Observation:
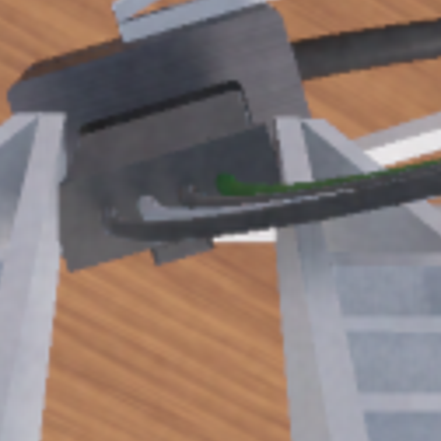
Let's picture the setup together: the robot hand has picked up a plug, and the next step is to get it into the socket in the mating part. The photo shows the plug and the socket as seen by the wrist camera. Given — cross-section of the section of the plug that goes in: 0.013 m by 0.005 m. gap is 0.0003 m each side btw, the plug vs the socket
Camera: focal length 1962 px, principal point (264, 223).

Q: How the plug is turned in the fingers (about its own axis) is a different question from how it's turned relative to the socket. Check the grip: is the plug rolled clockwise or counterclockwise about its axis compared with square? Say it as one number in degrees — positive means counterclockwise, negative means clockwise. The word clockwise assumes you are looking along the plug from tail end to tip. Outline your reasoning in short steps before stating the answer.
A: Across its tip, its midline runs from (87, 167) to (248, 119)
Square in the fingers, that would run from (84, 142) to (252, 144)
So it's rolled about 17° counterclockwise
Answer: 17
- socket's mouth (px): (168, 134)
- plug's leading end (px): (168, 143)
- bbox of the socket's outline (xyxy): [76, 77, 259, 192]
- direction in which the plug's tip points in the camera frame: [-0.05, -0.16, 0.99]
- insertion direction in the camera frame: [-0.05, -0.16, 0.99]
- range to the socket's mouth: 15.7 cm
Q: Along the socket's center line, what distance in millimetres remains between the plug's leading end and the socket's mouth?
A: Can't tell exactly when looking along the axis: about 0 to 17 mm. A look from the side would settle it.
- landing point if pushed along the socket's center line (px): (168, 135)
